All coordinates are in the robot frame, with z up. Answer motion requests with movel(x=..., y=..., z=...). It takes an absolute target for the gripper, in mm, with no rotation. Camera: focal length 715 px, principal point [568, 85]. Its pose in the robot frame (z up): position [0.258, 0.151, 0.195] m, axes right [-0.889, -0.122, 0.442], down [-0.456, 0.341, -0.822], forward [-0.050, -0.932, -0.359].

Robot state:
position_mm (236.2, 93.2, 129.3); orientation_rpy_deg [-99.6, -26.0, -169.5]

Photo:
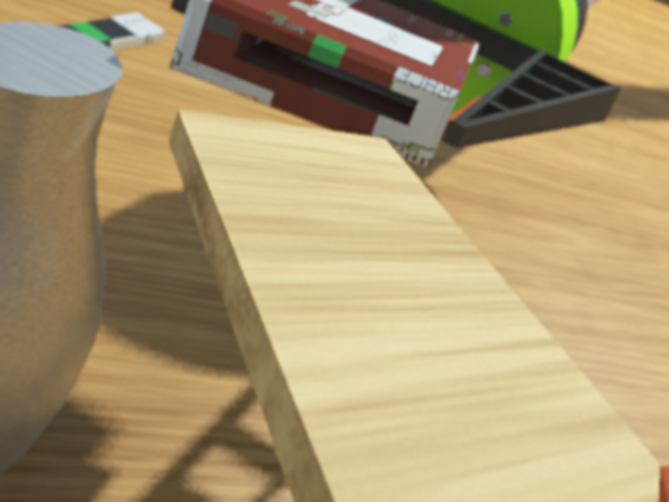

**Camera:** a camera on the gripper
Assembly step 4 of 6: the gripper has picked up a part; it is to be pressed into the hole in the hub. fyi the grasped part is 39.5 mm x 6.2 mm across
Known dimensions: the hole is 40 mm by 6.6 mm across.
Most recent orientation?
[-99.6, -26.0, -169.5]

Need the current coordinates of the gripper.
(236.2, 93.2, 129.3)

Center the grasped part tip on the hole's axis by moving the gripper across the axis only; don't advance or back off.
movel(x=236.9, y=92.3, z=135.9)

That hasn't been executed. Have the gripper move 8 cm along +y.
movel(x=236.2, y=173.2, z=129.3)
